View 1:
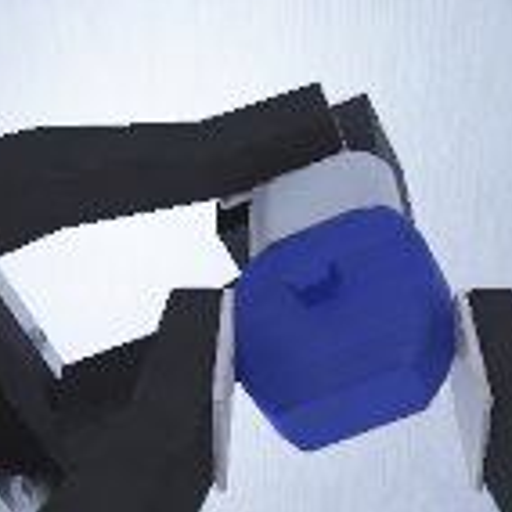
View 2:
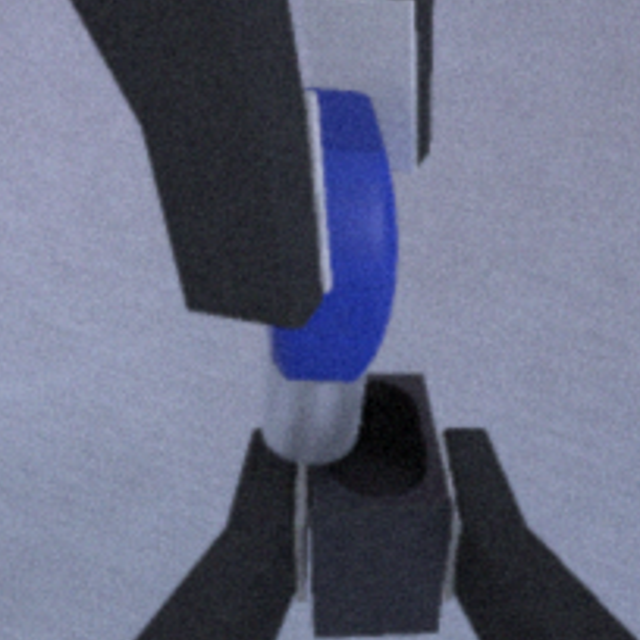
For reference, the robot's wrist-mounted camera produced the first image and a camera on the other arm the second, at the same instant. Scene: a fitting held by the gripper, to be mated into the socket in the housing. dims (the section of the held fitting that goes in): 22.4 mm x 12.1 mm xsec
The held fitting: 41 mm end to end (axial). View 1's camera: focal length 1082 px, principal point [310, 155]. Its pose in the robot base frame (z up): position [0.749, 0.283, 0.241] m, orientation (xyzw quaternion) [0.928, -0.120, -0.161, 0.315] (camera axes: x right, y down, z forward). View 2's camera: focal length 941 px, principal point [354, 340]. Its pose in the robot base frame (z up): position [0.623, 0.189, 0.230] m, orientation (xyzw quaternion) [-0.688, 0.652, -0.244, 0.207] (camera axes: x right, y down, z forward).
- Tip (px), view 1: [321, 195]
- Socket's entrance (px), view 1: [319, 243]
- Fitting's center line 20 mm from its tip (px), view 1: [335, 289]
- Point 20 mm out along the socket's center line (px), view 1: [328, 330]
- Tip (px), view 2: [306, 409]
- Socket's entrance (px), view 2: [374, 434]
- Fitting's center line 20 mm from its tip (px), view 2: [321, 280]
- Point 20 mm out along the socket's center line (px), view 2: [381, 306]
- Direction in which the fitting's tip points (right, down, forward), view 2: [-0.12, 0.82, 0.57]
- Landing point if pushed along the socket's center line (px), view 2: [306, 416]
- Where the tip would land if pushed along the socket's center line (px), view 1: [320, 191]

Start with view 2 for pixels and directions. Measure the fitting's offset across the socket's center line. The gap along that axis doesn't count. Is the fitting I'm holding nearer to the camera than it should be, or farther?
It's farther than it should be.

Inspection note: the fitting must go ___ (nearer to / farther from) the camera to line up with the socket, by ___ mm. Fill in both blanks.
Nearer to, 3.2 mm

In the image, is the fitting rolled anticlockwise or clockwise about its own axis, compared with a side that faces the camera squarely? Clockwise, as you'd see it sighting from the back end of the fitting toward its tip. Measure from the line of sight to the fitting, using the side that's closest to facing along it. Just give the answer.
Anticlockwise

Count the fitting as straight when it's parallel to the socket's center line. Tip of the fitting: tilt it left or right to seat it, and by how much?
Right by 5°

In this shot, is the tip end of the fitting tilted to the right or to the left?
It's tilted to the left.

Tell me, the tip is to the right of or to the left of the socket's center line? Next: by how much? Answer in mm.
8.9 mm left

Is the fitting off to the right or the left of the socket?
It's off to the left.

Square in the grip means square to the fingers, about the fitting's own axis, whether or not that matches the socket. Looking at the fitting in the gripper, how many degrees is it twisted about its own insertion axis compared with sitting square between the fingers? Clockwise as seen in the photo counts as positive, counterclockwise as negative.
-26°

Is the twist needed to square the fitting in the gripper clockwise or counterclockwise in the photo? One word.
clockwise

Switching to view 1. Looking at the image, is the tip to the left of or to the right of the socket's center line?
Right
